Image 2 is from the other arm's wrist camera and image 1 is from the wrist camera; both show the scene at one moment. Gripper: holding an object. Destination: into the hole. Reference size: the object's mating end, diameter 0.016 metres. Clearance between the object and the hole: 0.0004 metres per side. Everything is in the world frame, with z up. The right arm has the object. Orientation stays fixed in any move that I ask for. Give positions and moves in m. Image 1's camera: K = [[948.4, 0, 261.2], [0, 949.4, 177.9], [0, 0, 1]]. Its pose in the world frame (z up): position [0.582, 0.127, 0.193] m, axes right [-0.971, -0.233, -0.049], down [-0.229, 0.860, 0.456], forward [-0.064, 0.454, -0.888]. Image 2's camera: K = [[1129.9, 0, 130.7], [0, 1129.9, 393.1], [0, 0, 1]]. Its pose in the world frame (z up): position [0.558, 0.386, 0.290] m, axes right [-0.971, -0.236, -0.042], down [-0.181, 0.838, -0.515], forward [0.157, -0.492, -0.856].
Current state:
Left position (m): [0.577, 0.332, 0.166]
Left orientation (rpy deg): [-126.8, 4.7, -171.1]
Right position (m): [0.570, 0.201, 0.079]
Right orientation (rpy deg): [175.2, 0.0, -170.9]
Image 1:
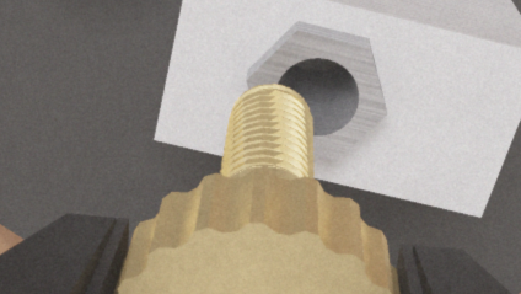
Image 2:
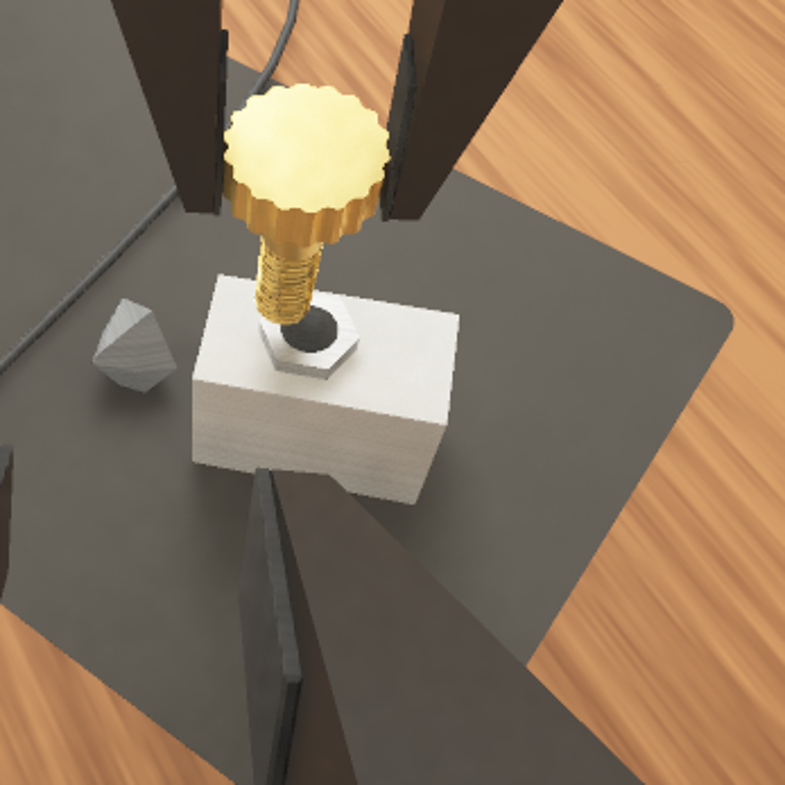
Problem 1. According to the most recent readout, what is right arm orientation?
[175.2, 0.0, -170.9]

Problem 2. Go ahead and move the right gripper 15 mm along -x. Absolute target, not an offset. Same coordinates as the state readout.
[0.555, 0.201, 0.079]

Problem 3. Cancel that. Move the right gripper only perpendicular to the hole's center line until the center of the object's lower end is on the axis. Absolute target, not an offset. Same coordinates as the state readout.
[0.561, 0.199, 0.079]
